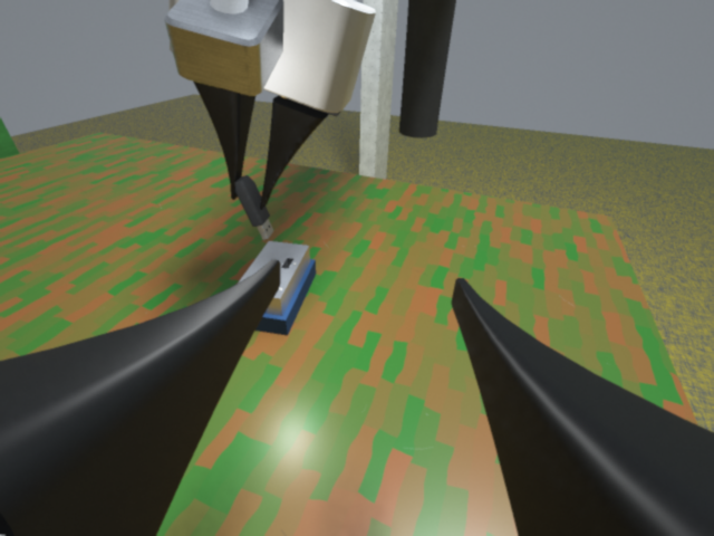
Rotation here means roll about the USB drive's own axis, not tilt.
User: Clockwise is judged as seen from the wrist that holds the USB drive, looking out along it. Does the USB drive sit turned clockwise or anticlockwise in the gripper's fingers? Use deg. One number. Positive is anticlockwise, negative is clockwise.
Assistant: -0.5
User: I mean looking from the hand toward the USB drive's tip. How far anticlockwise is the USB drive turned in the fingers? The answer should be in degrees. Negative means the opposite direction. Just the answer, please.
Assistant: -0.5
